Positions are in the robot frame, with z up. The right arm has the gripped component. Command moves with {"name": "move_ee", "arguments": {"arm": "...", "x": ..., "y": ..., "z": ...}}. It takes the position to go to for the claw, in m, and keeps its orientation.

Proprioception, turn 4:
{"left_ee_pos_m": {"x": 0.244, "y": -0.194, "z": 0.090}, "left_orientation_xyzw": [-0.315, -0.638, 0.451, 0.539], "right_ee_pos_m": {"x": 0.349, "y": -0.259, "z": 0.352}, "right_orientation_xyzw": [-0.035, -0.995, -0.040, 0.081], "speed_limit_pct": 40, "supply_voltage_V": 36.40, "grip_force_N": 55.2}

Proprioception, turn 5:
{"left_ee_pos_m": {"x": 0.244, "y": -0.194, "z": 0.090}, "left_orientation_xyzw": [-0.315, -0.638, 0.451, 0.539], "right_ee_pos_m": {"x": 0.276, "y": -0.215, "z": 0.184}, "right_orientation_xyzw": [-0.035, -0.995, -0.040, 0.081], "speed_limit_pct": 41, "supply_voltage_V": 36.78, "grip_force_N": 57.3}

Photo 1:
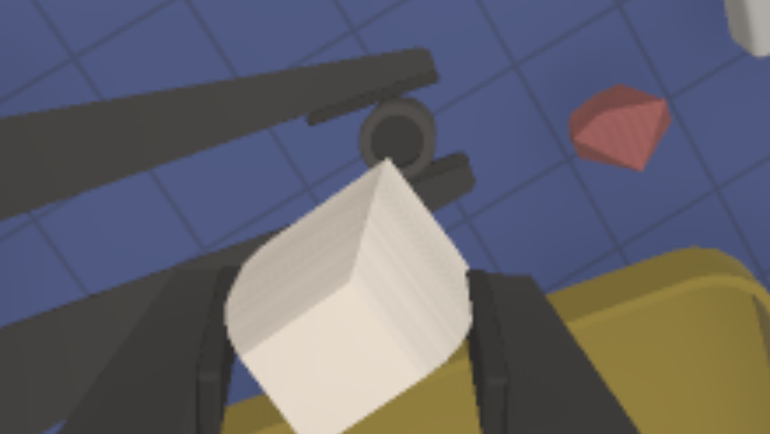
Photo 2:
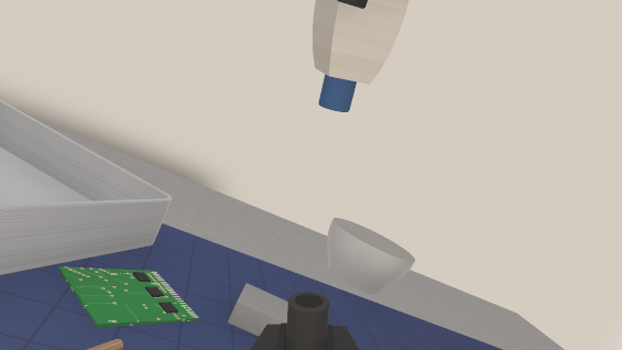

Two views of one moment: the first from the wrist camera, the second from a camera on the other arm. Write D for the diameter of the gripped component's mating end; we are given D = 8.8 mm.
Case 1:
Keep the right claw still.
{"name": "move_ee", "arguments": {"arm": "right", "x": 0.276, "y": -0.215, "z": 0.184}}
